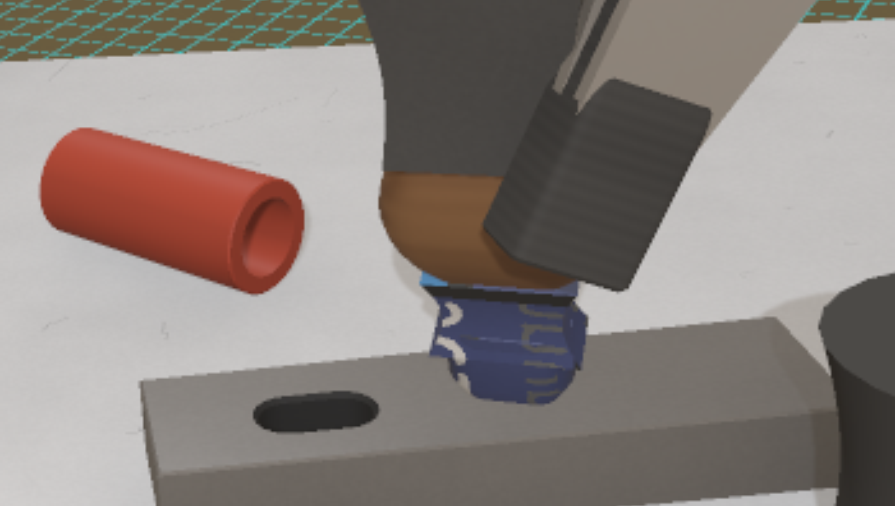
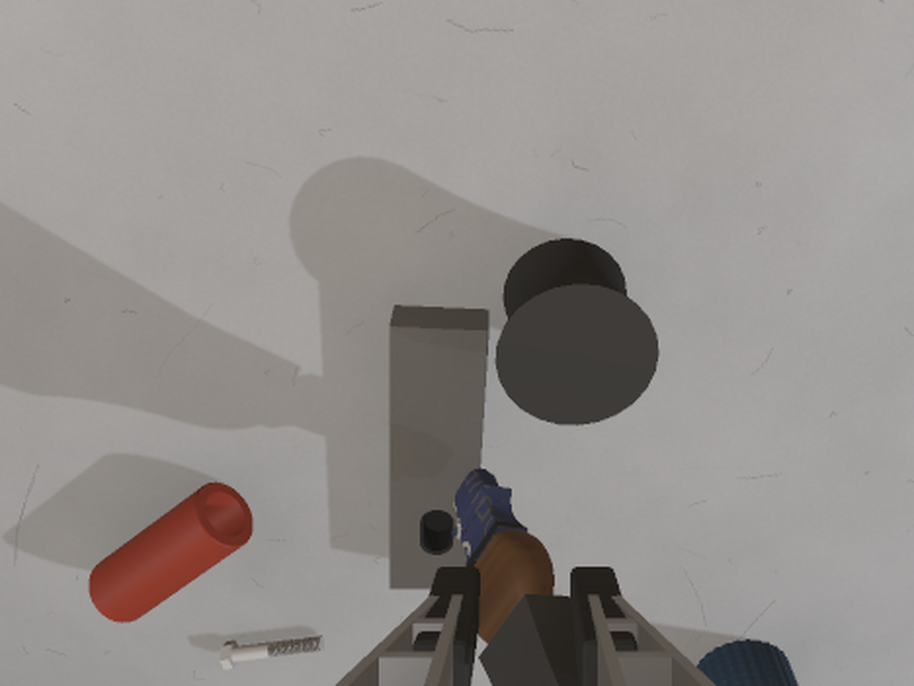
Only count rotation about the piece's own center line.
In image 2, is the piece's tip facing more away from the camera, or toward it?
away

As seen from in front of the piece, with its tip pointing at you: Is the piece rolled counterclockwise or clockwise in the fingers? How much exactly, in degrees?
counterclockwise, 30 degrees

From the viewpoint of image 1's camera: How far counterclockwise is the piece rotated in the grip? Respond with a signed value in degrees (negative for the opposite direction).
-30

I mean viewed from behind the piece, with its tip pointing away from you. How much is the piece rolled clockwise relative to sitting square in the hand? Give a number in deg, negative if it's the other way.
30

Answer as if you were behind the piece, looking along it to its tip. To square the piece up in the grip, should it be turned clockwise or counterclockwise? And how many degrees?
counterclockwise, 30 degrees
